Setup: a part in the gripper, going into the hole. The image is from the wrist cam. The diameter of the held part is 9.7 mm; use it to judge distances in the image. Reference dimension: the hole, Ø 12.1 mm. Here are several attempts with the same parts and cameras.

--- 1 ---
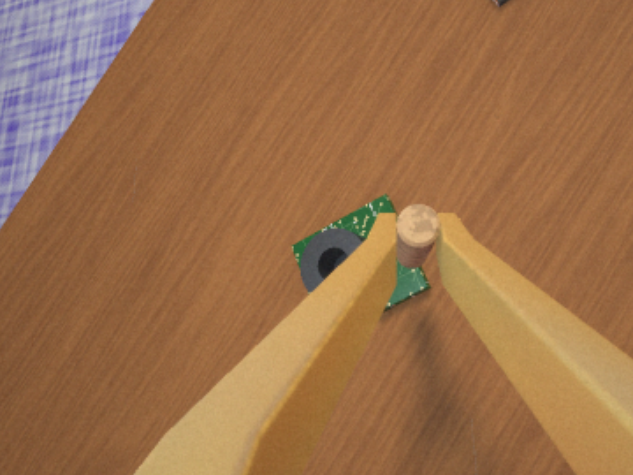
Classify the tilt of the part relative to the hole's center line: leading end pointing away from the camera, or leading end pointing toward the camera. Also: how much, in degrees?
away, 18°

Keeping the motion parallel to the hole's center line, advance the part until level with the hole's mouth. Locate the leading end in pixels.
(421, 258)

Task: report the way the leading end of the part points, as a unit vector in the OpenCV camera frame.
[0.00, 0.24, 0.97]

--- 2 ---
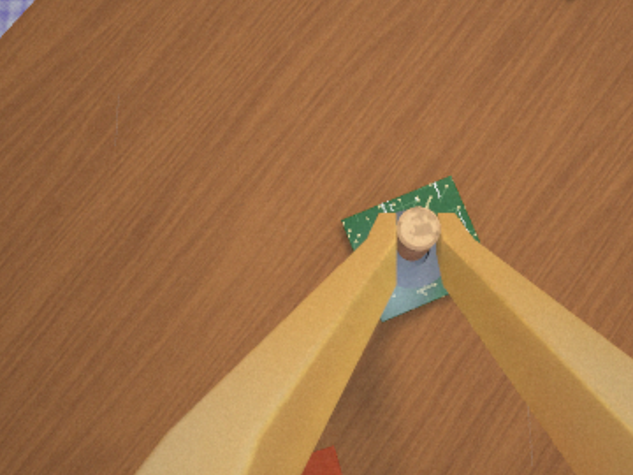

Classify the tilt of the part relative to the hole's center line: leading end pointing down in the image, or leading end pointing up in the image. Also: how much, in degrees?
down, 1°

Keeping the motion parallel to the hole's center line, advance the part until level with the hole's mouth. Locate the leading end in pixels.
(410, 247)

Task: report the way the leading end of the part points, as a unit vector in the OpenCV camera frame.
[0.00, 0.17, 0.98]

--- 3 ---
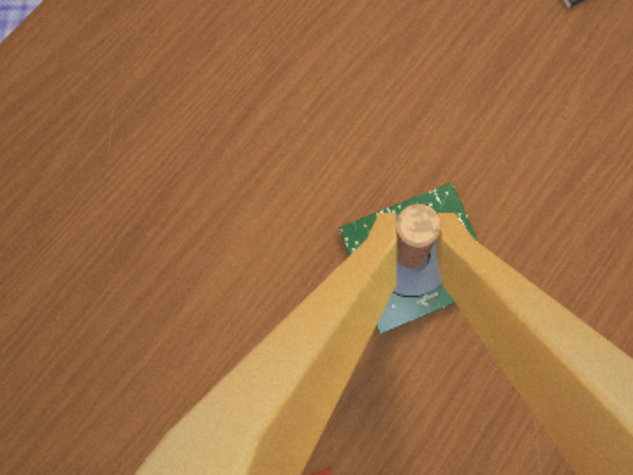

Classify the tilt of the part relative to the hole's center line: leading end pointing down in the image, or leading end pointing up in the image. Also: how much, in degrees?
0°

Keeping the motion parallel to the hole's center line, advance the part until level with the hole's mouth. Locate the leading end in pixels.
(411, 254)

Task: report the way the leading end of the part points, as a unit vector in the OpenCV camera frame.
[0.00, 0.24, 0.97]
